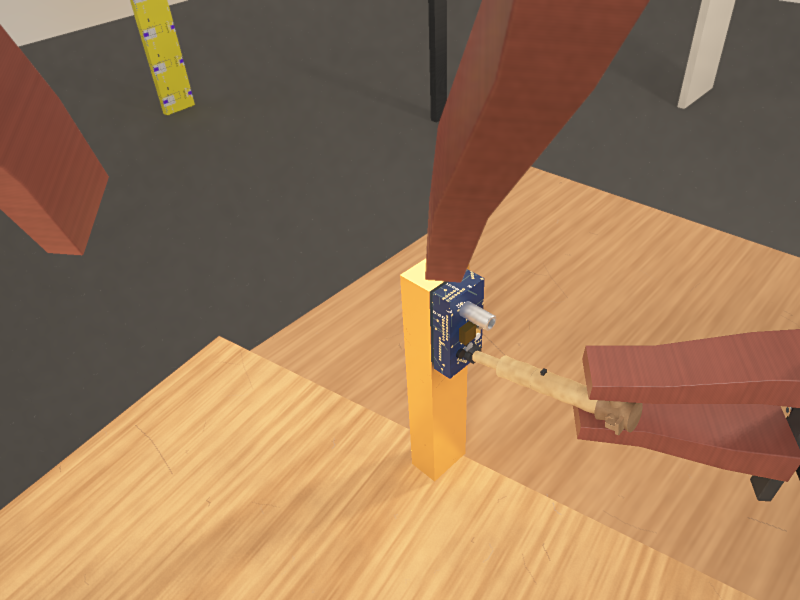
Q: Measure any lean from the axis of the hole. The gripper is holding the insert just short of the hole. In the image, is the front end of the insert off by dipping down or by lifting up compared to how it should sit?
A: down
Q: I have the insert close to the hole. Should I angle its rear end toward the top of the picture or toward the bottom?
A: Bottom
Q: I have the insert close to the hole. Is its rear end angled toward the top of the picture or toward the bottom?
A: Top
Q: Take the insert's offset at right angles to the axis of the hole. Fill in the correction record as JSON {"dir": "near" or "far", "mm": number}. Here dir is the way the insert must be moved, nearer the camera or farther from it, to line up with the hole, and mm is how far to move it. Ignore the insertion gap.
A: {"dir": "far", "mm": 3.1}
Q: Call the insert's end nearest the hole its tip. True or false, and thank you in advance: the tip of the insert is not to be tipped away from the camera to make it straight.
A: True
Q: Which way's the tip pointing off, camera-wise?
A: Away from the camera.
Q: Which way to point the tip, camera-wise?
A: Toward the camera.
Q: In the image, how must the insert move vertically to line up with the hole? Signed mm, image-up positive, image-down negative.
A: +15.8 mm
